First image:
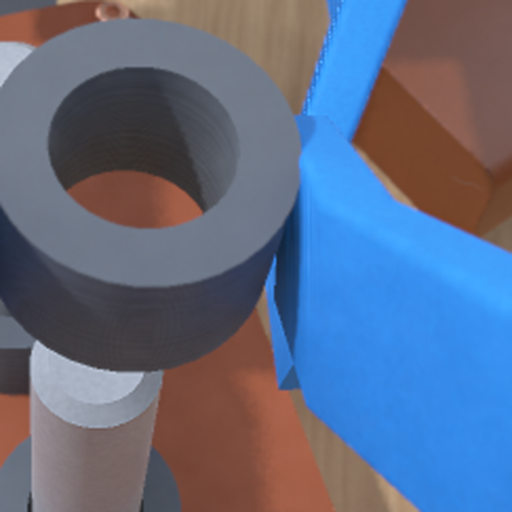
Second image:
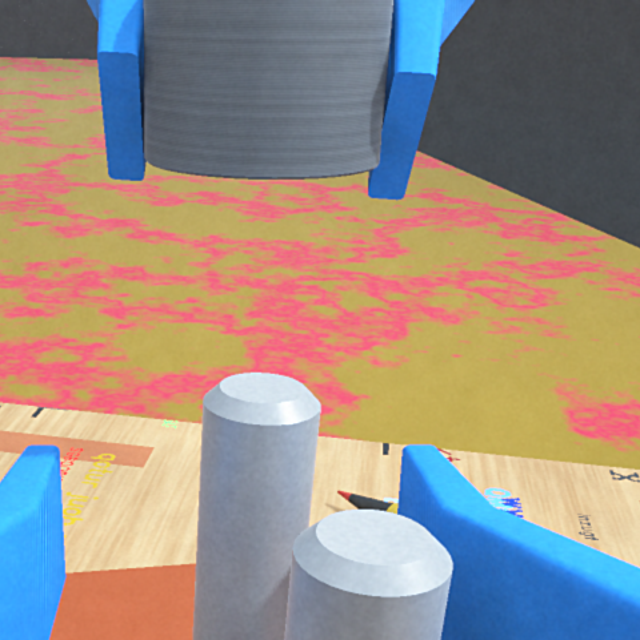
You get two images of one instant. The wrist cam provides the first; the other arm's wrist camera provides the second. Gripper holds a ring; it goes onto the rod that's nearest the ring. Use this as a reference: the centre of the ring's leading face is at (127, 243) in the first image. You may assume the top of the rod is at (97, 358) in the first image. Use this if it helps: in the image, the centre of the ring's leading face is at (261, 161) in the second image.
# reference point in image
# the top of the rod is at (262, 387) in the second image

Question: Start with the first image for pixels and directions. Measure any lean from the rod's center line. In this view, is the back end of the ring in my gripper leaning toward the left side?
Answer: No
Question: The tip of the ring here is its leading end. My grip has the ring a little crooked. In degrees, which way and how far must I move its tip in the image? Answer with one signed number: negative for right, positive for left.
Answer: -2°
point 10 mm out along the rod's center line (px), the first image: (100, 317)
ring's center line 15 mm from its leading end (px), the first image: (141, 159)
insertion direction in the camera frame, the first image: [-0.02, 0.52, 0.85]
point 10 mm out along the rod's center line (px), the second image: (268, 309)
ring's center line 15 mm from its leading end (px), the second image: (266, 17)
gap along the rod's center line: 27.0 mm
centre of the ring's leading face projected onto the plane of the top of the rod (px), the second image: (247, 384)
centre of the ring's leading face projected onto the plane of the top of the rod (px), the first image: (115, 364)
